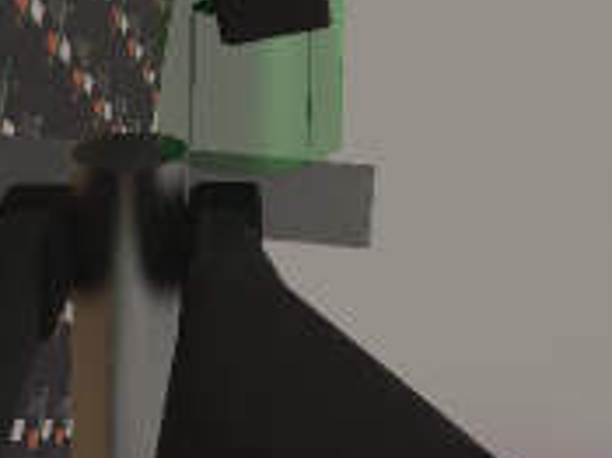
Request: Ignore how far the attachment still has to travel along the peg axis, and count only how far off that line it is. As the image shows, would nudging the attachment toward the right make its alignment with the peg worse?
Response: Yes
